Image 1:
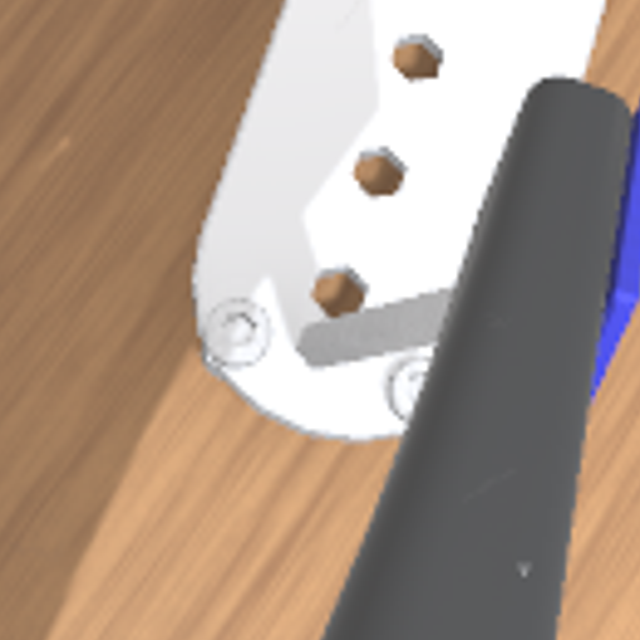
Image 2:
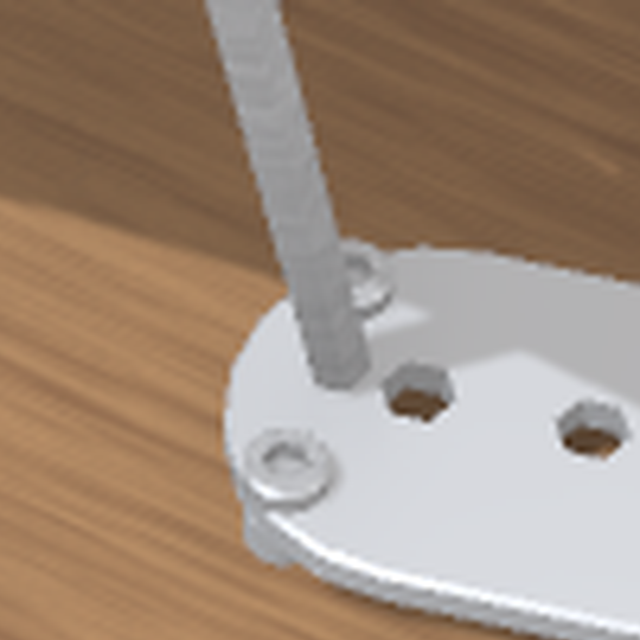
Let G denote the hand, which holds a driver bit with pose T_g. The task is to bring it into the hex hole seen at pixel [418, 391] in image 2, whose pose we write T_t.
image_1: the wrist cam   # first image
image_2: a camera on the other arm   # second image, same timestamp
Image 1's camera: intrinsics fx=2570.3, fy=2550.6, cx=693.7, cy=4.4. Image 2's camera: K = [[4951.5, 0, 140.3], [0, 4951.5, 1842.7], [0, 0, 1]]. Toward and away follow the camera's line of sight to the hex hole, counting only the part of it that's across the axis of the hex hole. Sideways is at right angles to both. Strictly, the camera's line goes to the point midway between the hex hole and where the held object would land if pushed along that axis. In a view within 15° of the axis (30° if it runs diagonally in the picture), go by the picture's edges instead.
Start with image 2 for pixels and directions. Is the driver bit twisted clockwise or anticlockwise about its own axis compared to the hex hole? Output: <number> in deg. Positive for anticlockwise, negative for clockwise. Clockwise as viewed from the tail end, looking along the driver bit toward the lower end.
0

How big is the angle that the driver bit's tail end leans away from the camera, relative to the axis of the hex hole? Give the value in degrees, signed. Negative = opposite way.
-11

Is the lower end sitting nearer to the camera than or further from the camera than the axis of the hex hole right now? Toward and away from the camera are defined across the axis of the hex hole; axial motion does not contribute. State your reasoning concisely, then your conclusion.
Image 2: lower end at (340, 365), hex hole at (418, 391)
Image 1: lower end at (319, 345), hex hole at (340, 291)
Let g be the gap along the axis, d the offset away from image 2's camera, and s the offset to the right in image 2
s ≈ -4.9 mm
In image 2 it looks 1.3 mm out along the axis: 0.66 g + 0.75 d + 0.01 s = 1.3
In image 1 it looks 0.4 mm across the axis (right is positive): -0.95 d - 0.31 s = 0.4
Solving: g = 0.7 mm, d = 1.2 mm
So: further
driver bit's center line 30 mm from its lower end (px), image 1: (439, 316)
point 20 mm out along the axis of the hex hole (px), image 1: (374, 218)
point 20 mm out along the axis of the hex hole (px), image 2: (435, 156)
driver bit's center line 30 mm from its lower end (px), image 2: (262, 79)
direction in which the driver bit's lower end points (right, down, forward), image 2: [0.18, 0.25, 0.95]
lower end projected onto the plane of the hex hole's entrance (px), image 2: (340, 372)
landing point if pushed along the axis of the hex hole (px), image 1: (318, 347)

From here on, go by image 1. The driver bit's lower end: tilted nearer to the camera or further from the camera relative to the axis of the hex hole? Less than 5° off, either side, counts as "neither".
further

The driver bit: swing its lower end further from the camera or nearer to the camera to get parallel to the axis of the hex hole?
nearer
